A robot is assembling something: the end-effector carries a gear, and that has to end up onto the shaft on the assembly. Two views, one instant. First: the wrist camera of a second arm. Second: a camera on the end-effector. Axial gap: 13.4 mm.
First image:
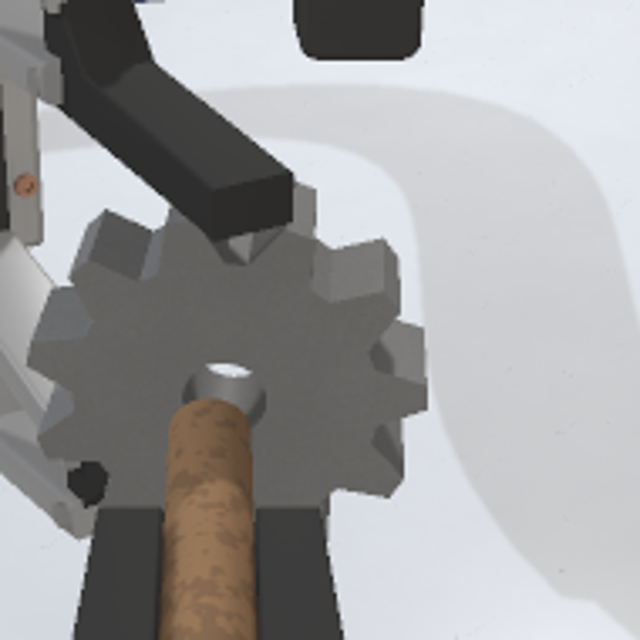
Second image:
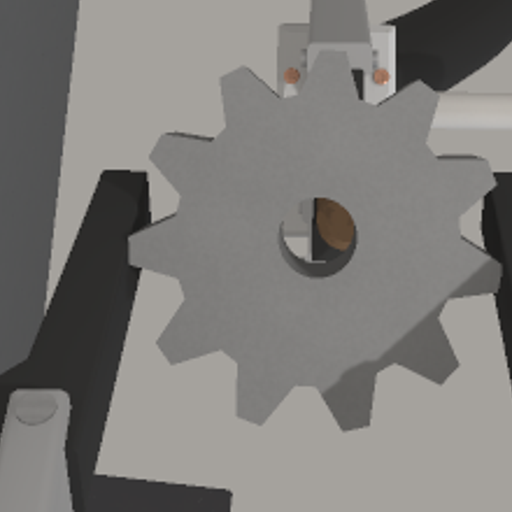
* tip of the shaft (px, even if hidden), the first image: (209, 425)
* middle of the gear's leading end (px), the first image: (224, 400)
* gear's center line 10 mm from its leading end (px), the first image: (230, 361)
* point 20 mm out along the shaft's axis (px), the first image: (210, 344)
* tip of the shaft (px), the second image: (346, 222)
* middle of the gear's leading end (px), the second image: (318, 226)
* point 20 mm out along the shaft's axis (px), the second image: (349, 247)
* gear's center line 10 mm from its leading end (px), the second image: (317, 233)
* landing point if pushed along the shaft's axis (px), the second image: (318, 210)
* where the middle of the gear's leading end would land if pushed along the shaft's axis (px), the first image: (224, 456)
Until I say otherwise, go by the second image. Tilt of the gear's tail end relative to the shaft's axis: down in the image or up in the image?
up
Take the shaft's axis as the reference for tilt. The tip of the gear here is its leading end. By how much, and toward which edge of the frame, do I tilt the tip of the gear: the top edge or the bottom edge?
5° toward the top edge
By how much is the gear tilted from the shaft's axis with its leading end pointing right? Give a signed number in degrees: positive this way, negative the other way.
0
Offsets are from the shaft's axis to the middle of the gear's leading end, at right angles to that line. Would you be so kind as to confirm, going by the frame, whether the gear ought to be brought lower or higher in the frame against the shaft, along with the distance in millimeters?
Lower, 2 mm
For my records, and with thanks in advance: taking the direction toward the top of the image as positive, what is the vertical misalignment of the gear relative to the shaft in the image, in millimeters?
+2 mm
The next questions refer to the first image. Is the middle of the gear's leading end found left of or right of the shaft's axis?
right
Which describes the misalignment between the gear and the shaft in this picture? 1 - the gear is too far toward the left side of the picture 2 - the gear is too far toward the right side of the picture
2
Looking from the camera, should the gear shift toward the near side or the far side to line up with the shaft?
Near side
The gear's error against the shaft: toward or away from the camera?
Away
